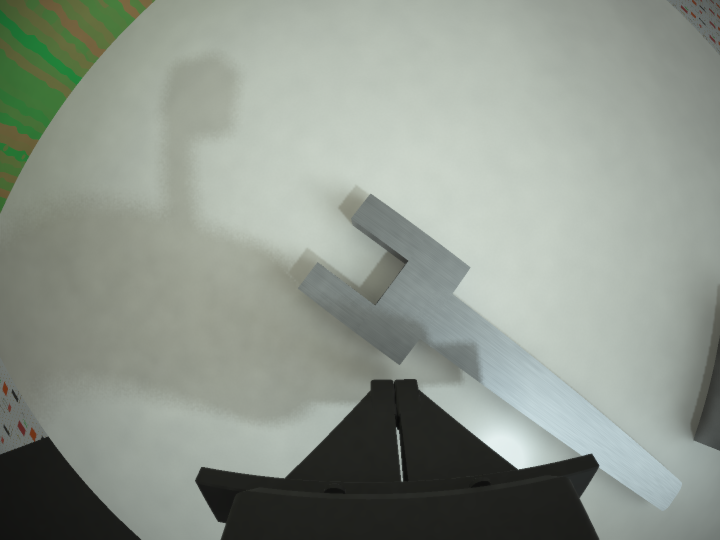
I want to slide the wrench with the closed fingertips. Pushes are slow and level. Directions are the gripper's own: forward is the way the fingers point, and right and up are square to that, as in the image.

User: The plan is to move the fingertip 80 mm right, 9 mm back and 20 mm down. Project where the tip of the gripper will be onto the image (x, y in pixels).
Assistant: (569, 420)

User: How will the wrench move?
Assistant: It slides along with almost no turn.

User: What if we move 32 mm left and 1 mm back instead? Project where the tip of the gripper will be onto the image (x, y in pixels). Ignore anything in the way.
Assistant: (310, 387)
